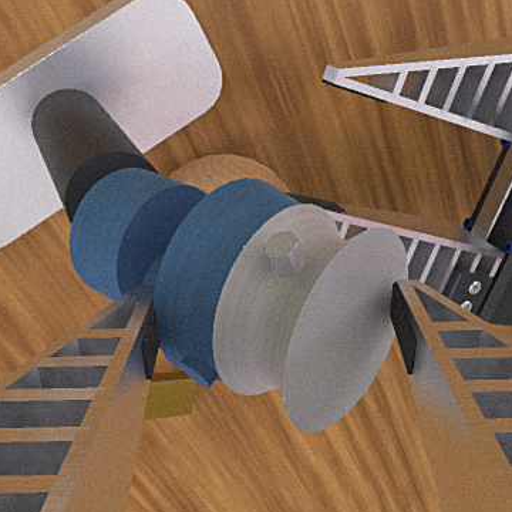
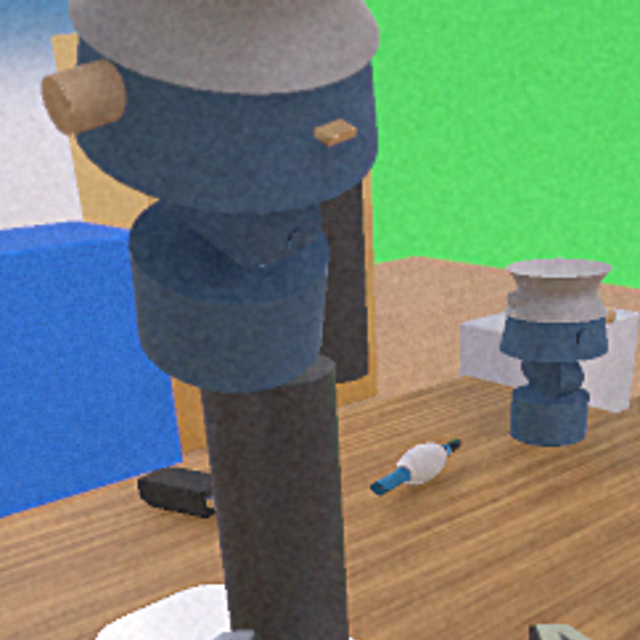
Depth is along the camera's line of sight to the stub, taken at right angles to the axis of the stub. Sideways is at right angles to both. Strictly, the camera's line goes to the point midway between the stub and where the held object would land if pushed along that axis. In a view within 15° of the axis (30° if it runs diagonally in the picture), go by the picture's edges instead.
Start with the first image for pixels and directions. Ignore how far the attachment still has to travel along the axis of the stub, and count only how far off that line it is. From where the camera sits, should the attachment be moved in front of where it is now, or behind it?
in front
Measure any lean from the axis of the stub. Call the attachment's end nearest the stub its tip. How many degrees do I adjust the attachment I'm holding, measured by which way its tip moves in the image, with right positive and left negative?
24°
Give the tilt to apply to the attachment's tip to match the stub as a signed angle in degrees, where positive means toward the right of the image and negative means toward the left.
+24°
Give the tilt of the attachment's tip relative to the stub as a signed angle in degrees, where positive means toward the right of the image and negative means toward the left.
-24°
